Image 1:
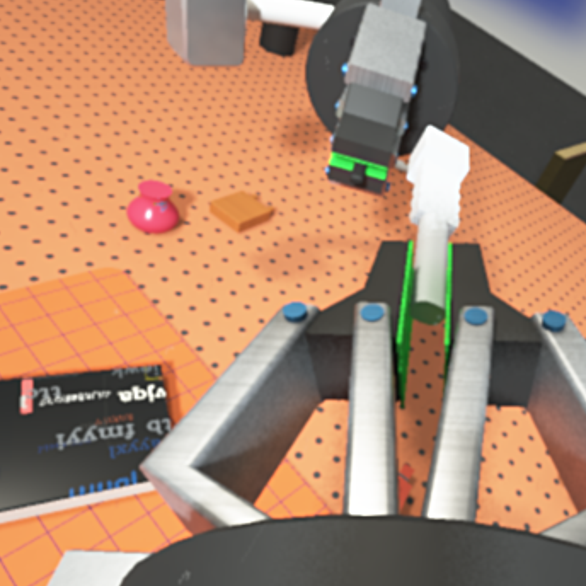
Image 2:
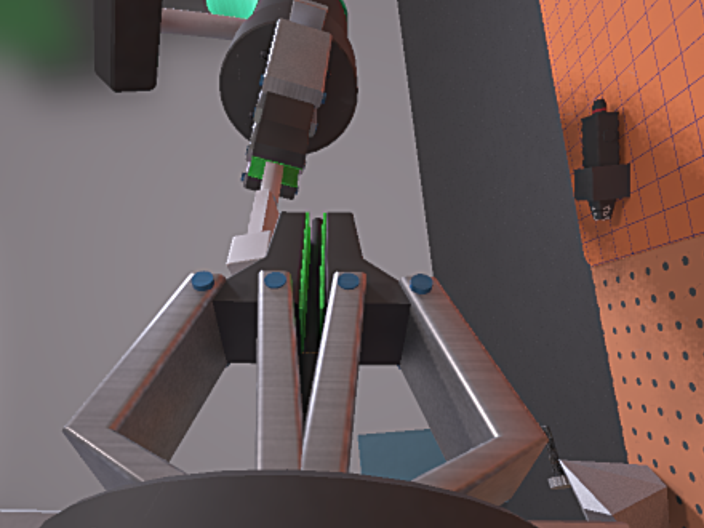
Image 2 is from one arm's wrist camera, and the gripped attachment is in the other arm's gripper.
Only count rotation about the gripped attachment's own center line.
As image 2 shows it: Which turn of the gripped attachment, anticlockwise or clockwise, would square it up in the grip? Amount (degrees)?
28.7 degrees clockwise
